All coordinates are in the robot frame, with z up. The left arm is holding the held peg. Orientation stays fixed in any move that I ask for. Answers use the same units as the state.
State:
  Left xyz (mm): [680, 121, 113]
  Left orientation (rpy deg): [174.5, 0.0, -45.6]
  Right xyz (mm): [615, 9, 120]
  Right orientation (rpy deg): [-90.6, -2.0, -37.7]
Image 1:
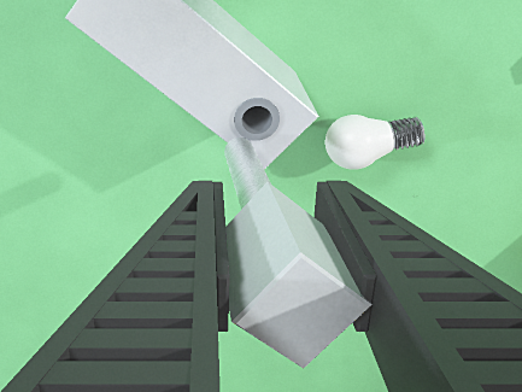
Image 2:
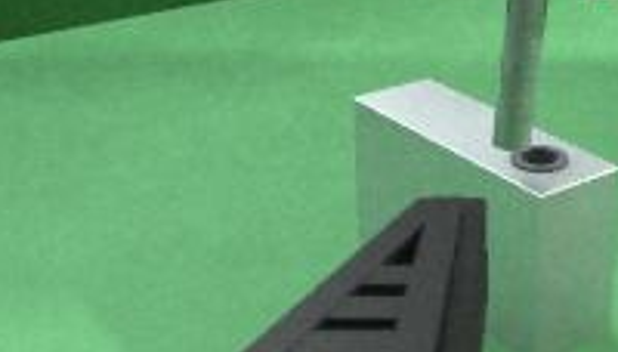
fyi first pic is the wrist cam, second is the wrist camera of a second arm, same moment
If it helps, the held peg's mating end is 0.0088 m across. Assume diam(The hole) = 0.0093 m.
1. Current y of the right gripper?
9 mm
